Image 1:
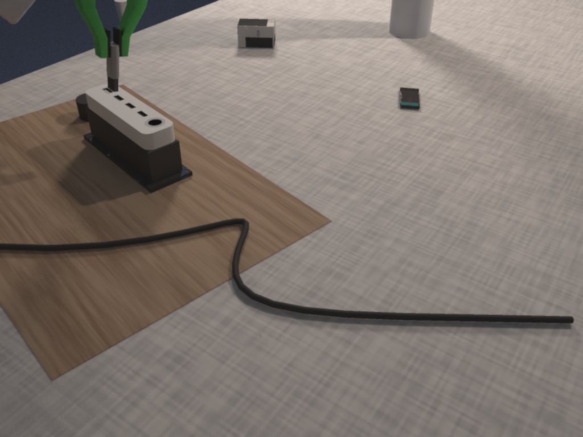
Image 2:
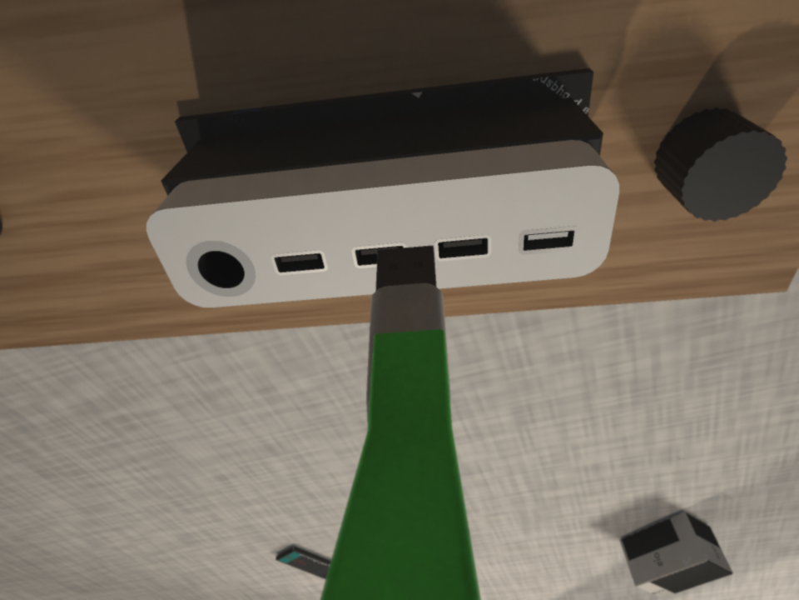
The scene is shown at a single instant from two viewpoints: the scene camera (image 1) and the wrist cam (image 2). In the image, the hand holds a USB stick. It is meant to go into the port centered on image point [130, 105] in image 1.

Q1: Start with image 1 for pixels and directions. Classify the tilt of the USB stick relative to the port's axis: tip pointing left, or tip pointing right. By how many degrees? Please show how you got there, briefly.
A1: Tip at (112, 89)
30 mm back along its center line: (112, 56)
If it were straight, that would be at (106, 57)
The difference has a component of 6.1 px right
At about 1.2 px/mm, that's 6.1 / 1.2 = 5.1 mm
Its back end leans asin(5.1 / 30) = 10° that way, so its tip points left
=> Left, 10°

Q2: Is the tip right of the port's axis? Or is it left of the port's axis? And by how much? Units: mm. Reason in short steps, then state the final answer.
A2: Tip at (112, 89), port at (130, 105)
Gap along the axis ≈ 16.1 mm
Pushed straight in, it lands at (116, 106)
Its miss has a component of 14.1 px left
Scale that way ≈ 1.13 px/mm
Offset = 14.1 / 1.13 = 12.5 mm
=> Left, 12.5 mm

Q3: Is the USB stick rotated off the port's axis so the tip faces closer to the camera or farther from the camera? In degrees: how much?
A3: Closer, 4°
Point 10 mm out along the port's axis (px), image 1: (128, 95)
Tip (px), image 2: (406, 254)
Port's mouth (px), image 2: (380, 255)
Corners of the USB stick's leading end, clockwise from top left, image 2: (377, 249), (433, 244), (434, 259), (380, 264)
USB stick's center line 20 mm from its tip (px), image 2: (407, 328)
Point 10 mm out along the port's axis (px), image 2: (378, 278)
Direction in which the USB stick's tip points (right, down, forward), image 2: [0.00, -0.76, 0.65]
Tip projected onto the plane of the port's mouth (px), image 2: (406, 217)
